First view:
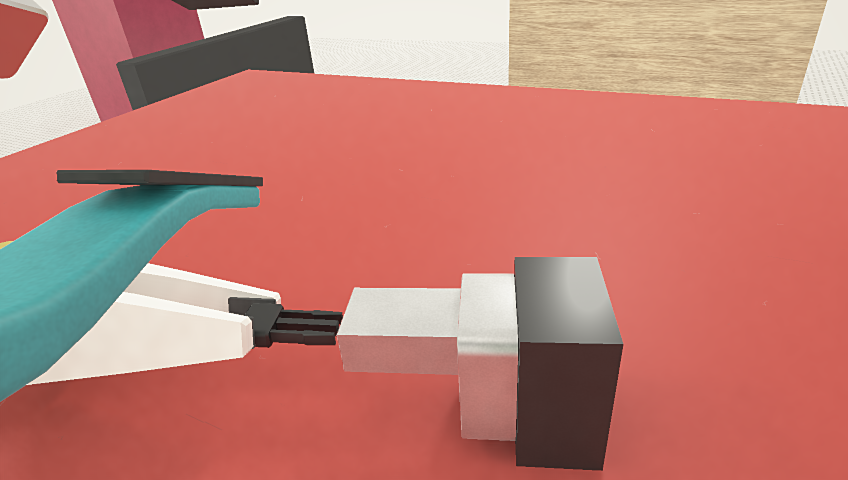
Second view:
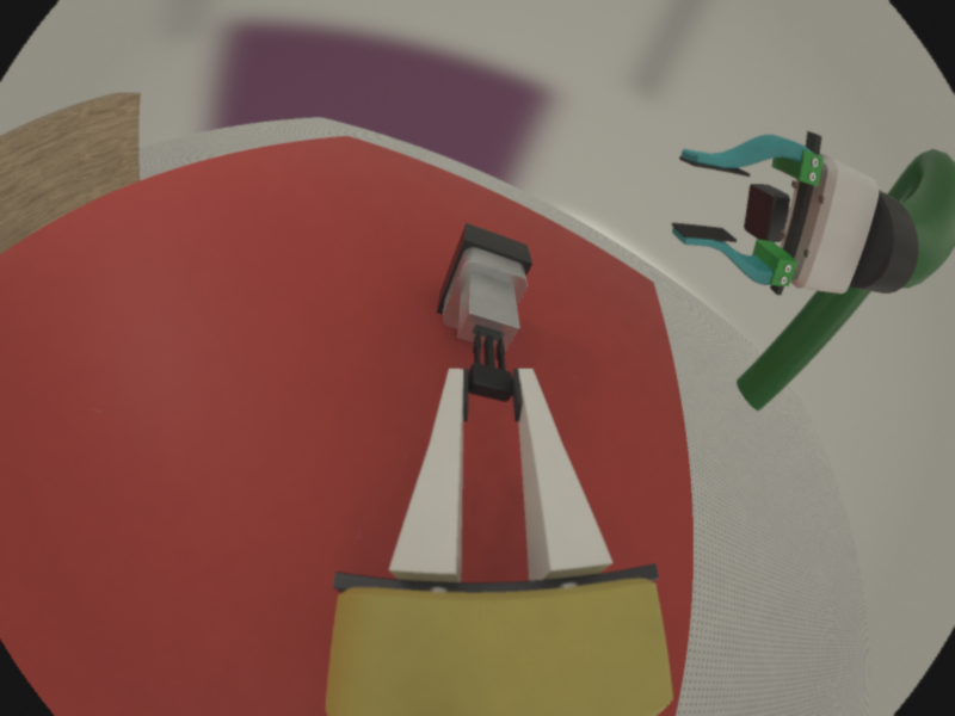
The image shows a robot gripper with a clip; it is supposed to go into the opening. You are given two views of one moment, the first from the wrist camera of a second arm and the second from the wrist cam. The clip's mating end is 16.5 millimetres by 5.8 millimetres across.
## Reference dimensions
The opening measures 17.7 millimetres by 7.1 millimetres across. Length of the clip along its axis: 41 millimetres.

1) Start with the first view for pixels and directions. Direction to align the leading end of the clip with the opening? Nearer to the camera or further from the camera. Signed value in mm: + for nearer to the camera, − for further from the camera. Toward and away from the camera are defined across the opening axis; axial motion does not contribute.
0.2
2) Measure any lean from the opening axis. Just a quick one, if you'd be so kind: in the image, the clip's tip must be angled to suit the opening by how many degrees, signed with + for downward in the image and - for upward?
-2°
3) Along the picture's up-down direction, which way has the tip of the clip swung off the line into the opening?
Downward
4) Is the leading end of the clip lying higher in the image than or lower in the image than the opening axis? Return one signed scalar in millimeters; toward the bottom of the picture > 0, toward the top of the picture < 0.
0.2
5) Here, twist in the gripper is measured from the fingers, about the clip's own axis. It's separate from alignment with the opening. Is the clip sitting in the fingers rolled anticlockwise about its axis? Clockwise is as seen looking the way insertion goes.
No
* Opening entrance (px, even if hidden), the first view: (348, 328)
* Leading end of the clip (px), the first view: (338, 328)
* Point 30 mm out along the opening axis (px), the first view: (279, 326)
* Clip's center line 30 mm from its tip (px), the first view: (269, 325)
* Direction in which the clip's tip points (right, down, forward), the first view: [0.99, 0.03, -0.12]
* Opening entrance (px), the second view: (488, 333)
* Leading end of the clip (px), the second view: (488, 338)
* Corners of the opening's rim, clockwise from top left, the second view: (475, 323), (505, 333), (500, 342), (471, 333)
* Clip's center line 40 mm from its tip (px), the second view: (491, 392)
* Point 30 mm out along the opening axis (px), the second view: (489, 371)
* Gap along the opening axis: 4.3 mm
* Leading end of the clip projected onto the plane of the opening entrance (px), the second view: (488, 333)
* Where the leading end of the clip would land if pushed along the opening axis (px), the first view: (348, 328)
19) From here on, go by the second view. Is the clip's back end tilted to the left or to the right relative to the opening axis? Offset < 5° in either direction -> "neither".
neither
